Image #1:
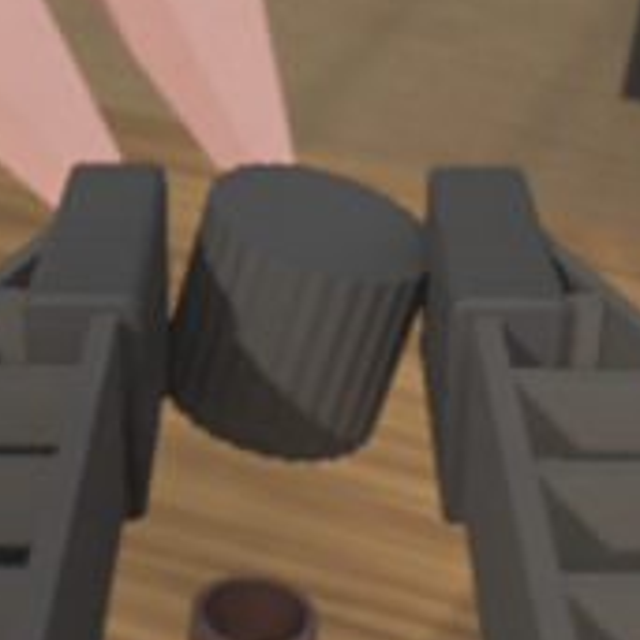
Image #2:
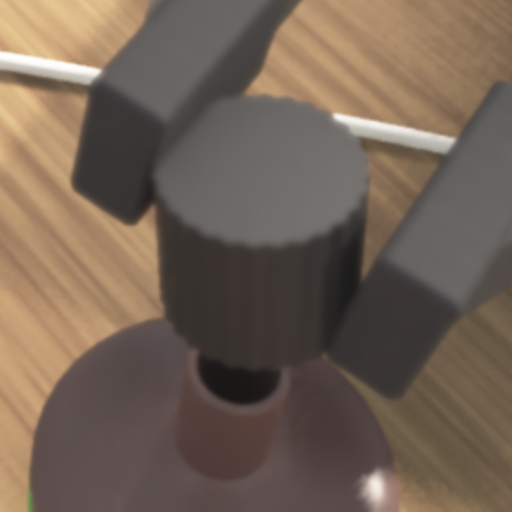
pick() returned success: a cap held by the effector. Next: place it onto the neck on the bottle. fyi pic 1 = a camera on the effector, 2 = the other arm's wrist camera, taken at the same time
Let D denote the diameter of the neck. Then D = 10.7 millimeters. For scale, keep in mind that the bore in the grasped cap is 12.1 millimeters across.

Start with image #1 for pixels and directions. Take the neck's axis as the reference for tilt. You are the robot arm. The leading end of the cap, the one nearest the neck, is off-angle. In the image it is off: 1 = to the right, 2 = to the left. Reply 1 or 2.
2
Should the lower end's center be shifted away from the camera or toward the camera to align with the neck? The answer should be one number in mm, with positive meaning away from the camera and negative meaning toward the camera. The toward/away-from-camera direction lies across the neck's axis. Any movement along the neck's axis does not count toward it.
-3.2
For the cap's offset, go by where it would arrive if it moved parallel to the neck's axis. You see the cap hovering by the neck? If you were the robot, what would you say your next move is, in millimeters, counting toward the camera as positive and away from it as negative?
+3.2 mm
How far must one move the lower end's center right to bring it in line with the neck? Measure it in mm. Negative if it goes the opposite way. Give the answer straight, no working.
1.3
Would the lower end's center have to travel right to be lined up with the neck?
Yes
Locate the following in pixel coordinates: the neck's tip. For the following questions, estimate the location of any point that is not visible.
(255, 612)
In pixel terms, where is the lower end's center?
(267, 393)
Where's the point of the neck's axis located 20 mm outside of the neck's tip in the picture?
(282, 406)
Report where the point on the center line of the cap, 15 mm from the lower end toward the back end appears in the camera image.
(320, 232)
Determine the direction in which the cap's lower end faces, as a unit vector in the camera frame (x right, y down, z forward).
[-0.28, 0.85, 0.44]
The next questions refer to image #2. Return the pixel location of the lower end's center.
(258, 291)
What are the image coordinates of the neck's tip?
(238, 367)
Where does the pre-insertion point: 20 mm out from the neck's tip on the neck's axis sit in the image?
(266, 255)
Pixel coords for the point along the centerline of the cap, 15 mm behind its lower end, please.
(259, 175)
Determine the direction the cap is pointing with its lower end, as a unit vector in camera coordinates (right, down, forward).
[0.11, 0.75, 0.65]
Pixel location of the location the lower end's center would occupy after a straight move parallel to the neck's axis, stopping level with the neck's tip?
(232, 396)
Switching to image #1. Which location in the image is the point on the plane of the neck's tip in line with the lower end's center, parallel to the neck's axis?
(242, 586)
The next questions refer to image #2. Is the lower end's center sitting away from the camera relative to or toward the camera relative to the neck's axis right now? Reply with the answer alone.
Toward
